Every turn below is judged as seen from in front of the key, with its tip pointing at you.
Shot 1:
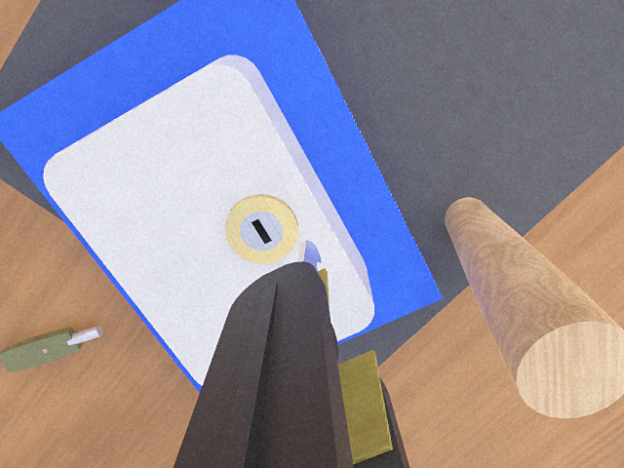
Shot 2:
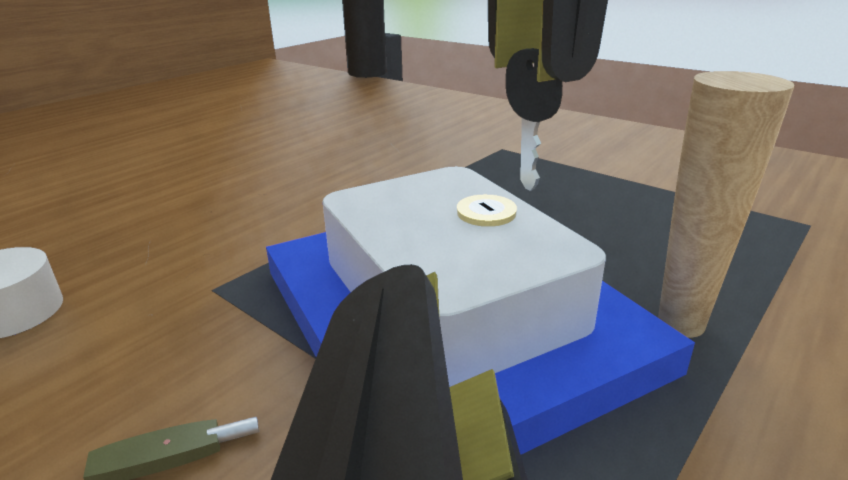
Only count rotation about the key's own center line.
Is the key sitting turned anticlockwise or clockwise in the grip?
clockwise
